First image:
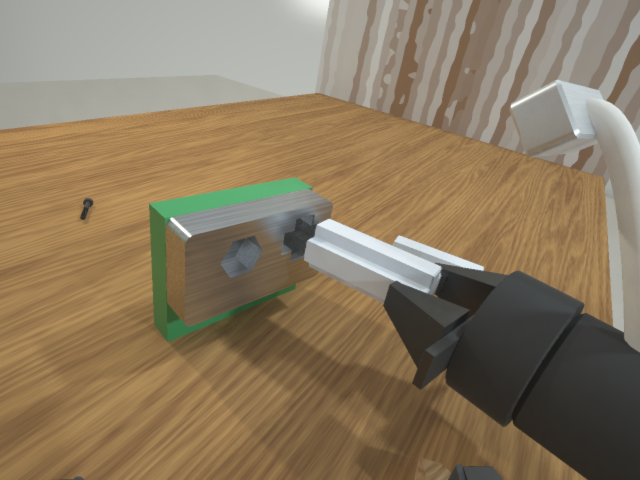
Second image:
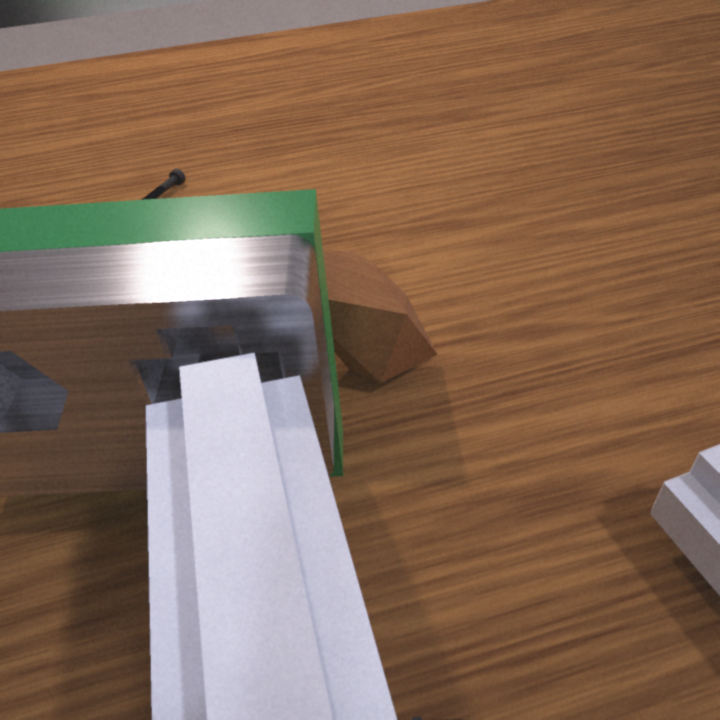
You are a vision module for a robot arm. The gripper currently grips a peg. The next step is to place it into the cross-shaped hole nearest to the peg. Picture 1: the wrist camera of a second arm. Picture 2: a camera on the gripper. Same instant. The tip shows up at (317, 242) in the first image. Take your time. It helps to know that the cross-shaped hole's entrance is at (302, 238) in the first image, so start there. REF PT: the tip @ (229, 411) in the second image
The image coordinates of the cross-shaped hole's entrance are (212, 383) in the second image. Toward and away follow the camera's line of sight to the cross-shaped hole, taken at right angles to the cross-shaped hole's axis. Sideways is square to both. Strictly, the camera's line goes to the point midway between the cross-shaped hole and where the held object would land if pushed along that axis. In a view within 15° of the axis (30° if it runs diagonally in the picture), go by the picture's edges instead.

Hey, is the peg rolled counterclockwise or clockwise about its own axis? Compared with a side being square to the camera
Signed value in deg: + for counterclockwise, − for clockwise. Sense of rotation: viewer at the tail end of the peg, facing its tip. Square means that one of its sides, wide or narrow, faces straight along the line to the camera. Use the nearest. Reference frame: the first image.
+30.4

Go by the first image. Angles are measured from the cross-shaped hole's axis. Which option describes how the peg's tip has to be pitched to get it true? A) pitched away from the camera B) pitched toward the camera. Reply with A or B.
A

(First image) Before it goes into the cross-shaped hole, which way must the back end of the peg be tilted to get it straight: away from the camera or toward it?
The back end must be tilted 10.2° toward the camera.

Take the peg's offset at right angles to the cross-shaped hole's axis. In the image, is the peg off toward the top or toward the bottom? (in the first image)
Top

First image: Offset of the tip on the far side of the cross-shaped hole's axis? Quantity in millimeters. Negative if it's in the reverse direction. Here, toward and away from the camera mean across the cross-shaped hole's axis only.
+4

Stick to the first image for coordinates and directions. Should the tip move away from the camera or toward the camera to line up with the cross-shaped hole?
Toward

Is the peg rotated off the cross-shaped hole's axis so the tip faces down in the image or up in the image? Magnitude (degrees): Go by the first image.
Down, 9.0 degrees

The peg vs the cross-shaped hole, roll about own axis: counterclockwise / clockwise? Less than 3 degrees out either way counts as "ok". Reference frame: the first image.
ok

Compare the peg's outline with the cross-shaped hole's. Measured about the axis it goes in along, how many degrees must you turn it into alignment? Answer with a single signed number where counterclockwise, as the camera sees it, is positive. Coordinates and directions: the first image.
+2.0 degrees
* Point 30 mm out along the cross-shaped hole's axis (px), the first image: (329, 257)
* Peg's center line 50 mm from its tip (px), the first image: (376, 269)
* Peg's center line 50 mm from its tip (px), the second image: (258, 599)
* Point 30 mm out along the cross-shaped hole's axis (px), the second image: (193, 478)
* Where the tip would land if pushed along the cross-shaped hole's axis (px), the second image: (235, 379)
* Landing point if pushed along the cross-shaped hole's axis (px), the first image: (308, 235)
